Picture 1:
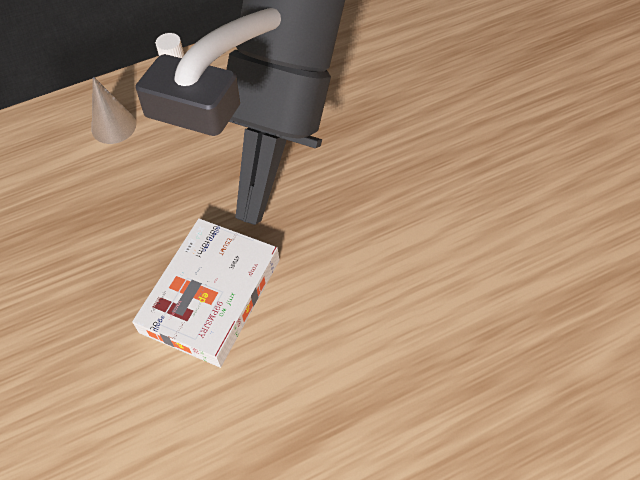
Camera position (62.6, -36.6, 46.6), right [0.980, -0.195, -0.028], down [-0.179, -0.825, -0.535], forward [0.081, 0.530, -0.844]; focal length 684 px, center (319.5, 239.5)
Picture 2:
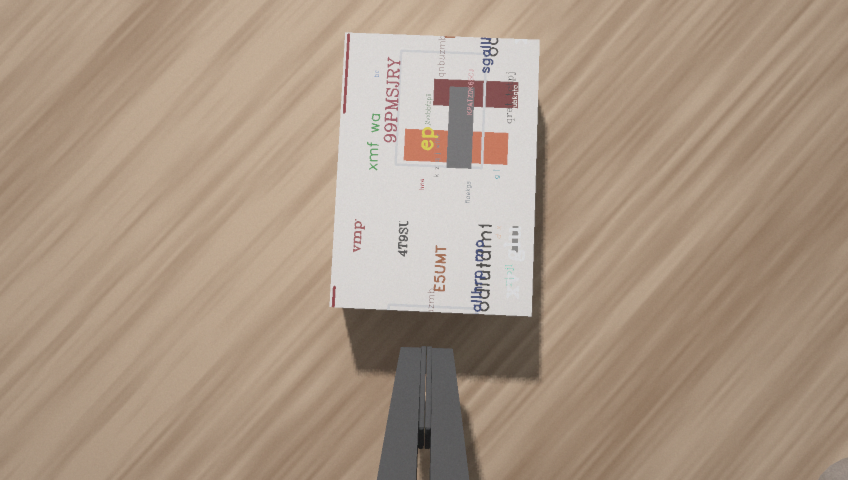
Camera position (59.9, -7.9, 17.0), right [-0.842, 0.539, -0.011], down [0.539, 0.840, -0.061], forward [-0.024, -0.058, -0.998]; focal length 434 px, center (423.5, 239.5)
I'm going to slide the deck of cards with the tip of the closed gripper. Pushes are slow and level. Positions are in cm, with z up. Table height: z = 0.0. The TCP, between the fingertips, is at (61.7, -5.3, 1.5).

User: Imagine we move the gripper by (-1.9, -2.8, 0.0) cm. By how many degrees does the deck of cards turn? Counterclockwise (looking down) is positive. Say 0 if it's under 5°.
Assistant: 0

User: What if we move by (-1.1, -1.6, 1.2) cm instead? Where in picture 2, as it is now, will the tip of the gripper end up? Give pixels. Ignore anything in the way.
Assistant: (428, 303)

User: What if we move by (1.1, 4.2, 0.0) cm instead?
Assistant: (463, 477)
